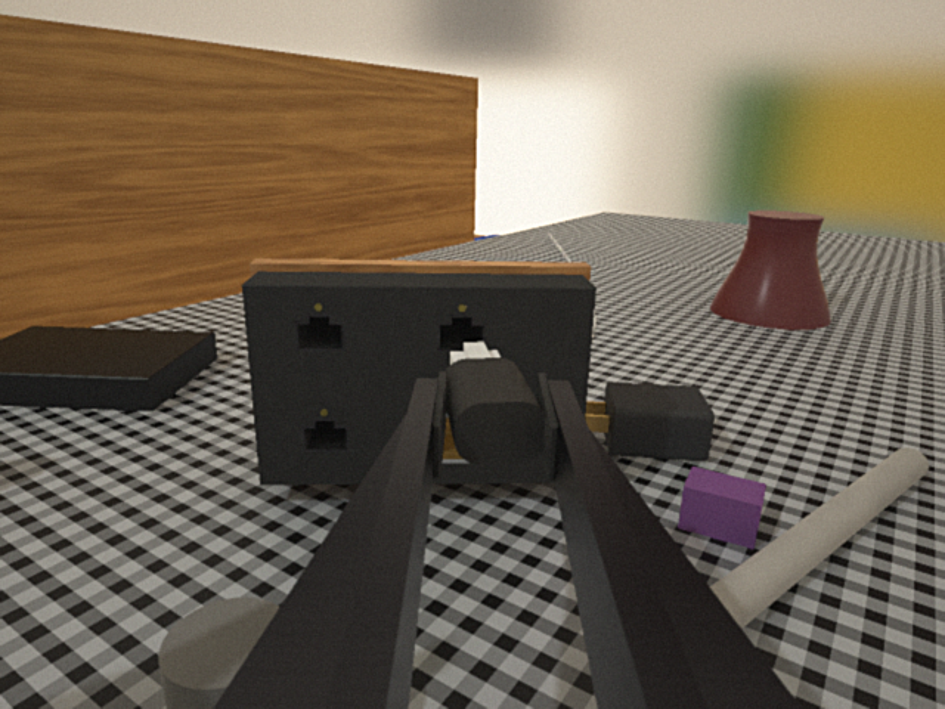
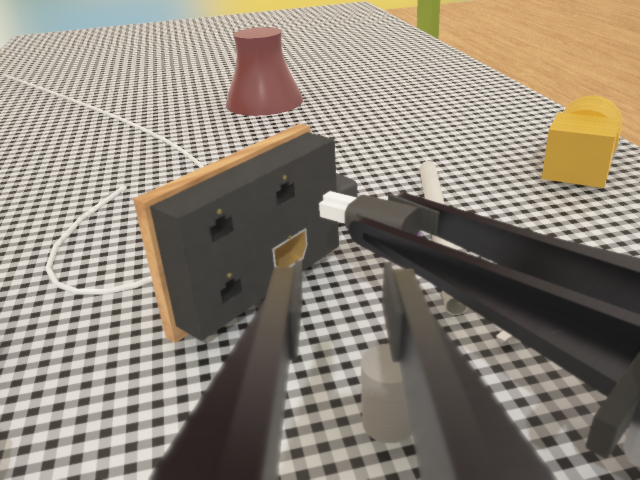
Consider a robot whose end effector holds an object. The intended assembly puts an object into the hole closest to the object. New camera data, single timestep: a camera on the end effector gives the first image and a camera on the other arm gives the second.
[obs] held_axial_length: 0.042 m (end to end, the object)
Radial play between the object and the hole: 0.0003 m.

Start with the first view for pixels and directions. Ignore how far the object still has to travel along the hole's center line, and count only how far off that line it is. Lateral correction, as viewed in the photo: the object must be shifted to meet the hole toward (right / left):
Left

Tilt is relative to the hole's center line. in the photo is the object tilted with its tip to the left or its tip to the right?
left
